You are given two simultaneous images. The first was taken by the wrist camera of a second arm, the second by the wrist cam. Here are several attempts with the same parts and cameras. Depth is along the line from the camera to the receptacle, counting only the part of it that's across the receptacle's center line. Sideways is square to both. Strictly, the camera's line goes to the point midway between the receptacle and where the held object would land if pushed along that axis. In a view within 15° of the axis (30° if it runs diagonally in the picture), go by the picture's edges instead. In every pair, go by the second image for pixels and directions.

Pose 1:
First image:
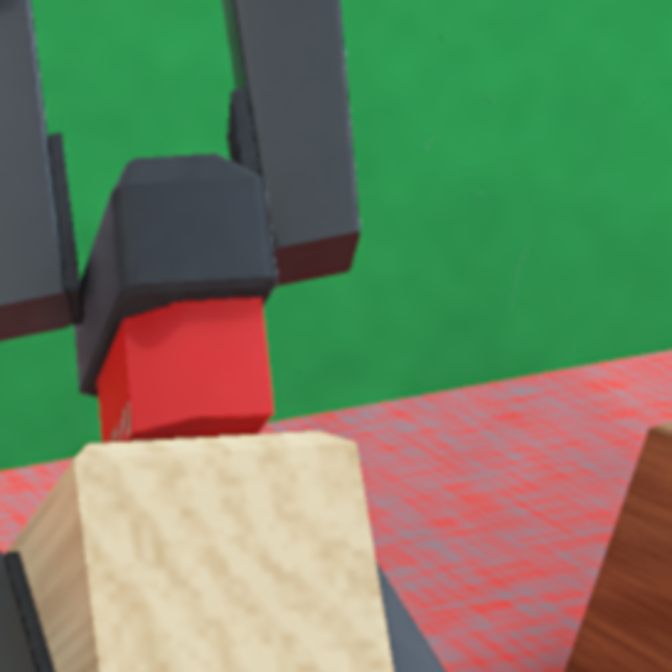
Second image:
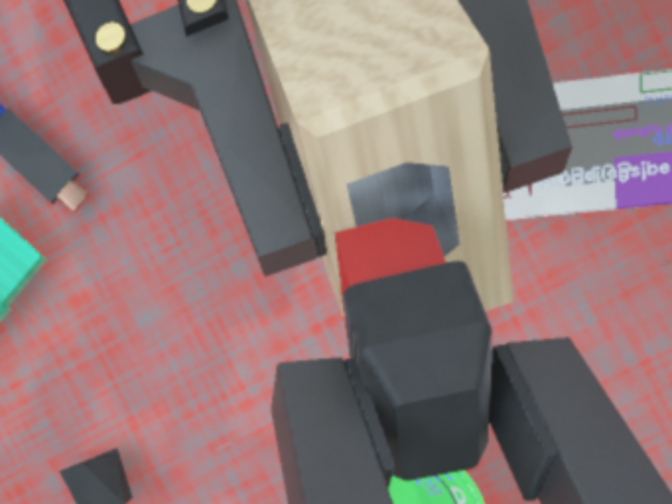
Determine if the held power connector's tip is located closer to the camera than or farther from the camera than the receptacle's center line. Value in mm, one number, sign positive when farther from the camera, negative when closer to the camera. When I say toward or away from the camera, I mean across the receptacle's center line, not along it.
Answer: 1.4
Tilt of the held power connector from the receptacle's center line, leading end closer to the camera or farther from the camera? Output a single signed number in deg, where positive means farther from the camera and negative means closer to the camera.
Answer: -1.0

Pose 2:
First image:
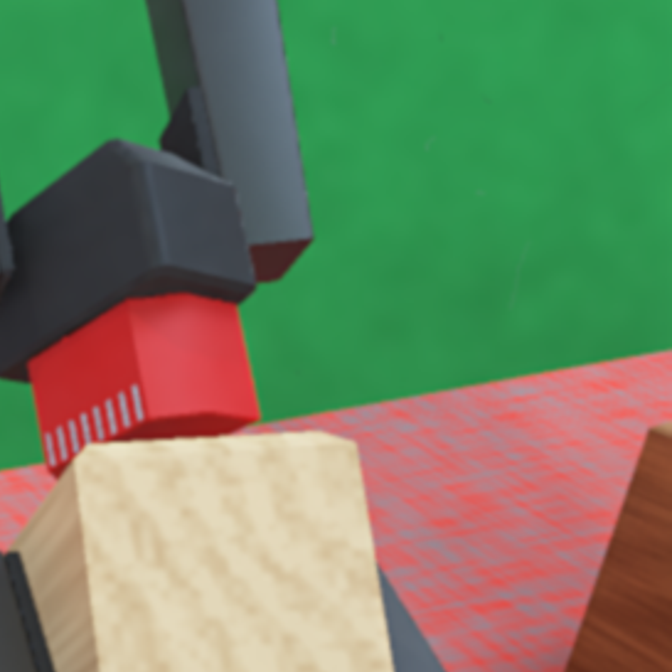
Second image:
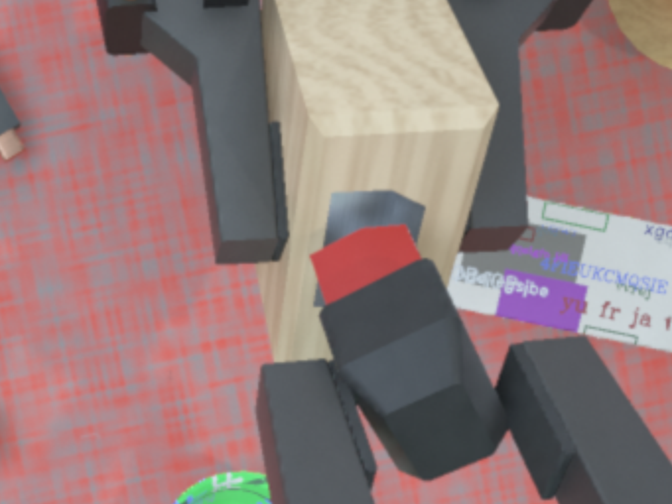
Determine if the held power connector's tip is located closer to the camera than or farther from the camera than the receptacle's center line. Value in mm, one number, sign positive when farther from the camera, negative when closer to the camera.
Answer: 0.2

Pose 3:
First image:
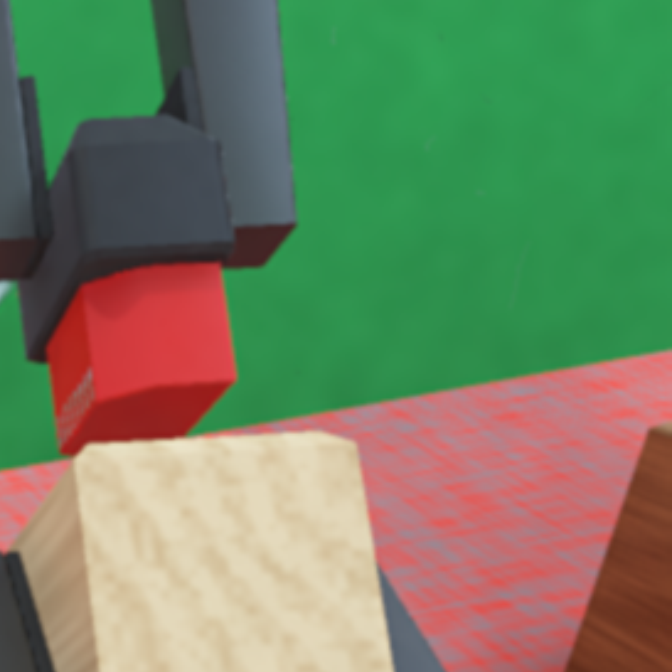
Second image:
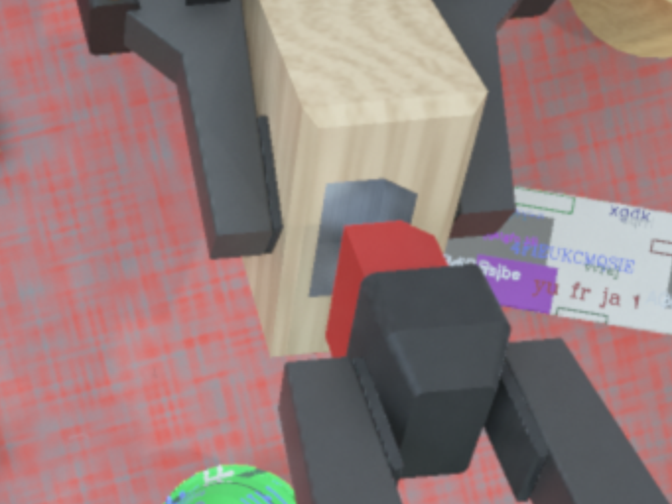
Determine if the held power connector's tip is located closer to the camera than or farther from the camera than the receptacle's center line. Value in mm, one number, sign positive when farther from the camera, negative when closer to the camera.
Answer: 0.0
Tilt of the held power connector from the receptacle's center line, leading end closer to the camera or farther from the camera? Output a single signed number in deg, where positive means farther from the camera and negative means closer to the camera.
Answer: 0.0

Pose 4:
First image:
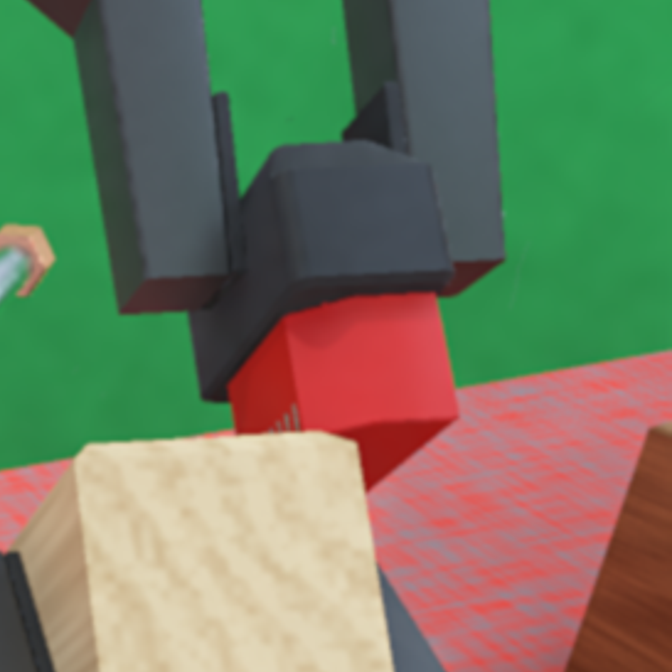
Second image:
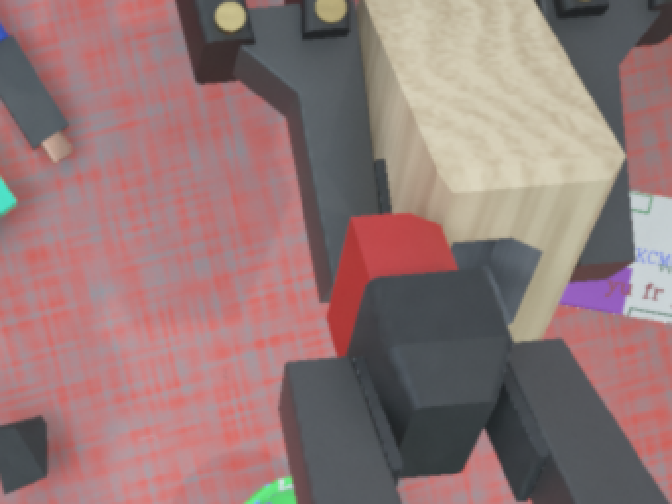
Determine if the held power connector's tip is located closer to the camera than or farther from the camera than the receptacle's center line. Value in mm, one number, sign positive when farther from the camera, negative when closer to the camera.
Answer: -14.2
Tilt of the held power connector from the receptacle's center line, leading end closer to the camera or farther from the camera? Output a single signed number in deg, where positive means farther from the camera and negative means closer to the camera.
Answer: -2.1

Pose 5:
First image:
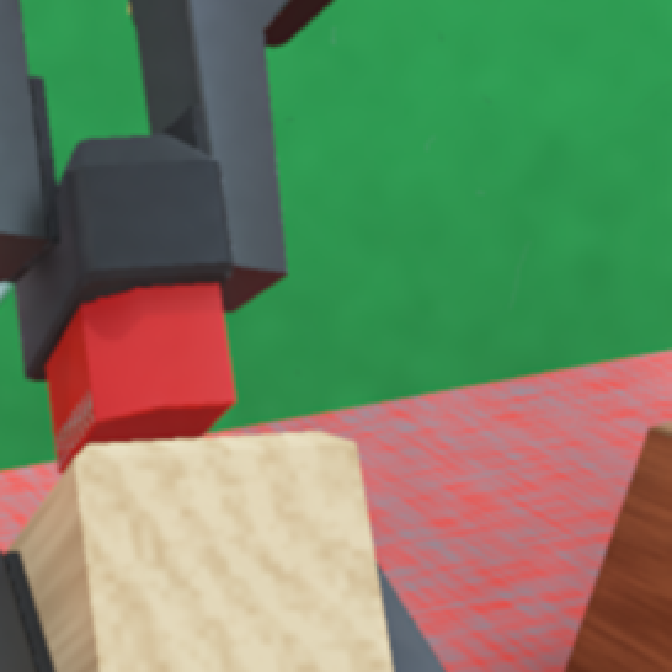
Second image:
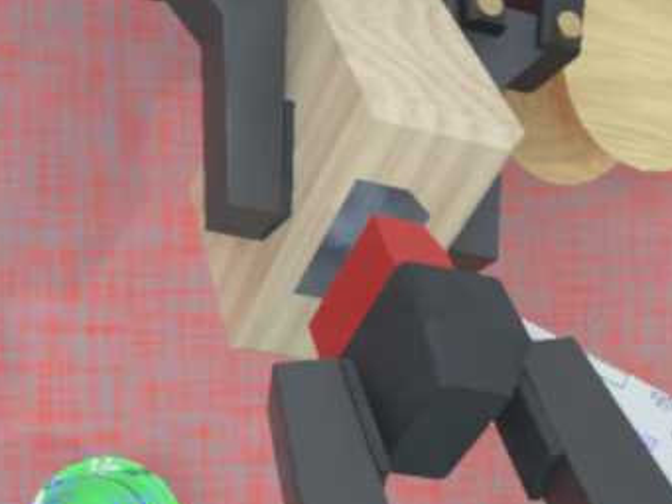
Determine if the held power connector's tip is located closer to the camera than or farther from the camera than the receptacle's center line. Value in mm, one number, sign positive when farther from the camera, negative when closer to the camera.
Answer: 0.3
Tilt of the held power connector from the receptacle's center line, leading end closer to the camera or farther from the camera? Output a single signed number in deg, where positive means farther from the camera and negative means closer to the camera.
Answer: 0.0
